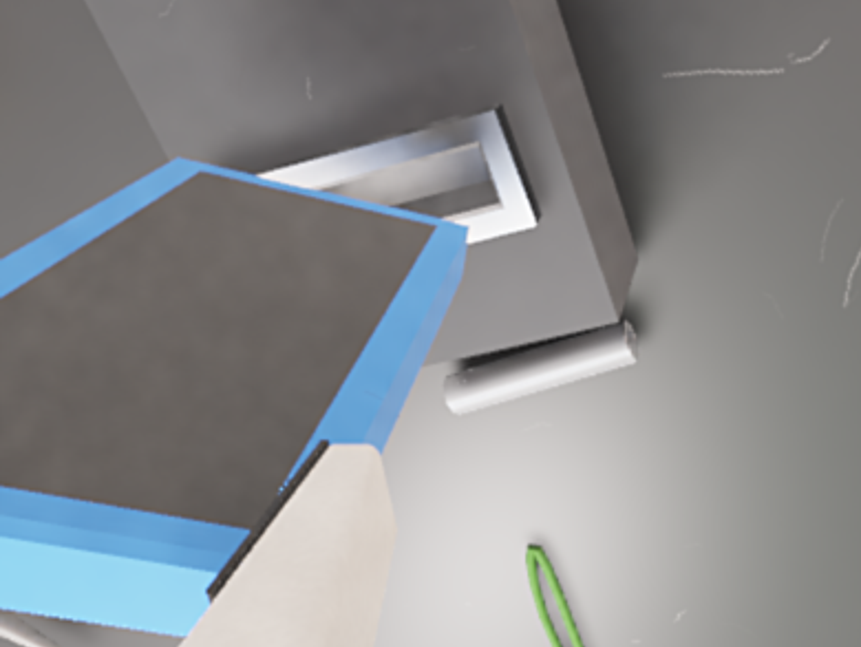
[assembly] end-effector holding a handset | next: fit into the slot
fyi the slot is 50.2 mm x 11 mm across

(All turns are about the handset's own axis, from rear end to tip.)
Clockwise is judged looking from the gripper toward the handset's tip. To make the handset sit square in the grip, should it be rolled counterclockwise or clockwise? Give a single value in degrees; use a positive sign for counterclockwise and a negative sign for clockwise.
17
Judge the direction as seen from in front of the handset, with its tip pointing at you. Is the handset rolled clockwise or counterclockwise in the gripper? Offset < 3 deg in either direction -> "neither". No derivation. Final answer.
counterclockwise
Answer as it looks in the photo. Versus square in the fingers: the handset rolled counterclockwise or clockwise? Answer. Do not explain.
clockwise
